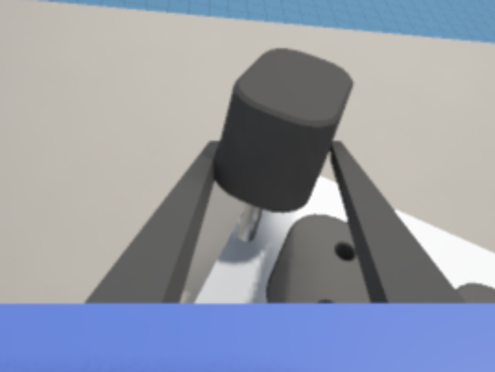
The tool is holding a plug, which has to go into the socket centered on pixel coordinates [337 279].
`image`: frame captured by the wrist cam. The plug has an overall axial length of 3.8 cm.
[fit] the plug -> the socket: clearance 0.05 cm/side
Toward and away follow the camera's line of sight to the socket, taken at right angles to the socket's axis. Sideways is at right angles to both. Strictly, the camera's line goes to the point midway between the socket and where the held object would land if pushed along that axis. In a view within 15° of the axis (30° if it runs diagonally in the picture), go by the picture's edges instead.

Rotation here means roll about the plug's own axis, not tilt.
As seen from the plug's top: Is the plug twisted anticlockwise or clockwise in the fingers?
Clockwise
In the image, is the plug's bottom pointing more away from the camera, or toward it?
Away
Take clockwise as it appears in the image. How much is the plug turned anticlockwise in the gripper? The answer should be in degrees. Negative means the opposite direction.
-16
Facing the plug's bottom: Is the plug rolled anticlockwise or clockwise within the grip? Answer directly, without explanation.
Anticlockwise
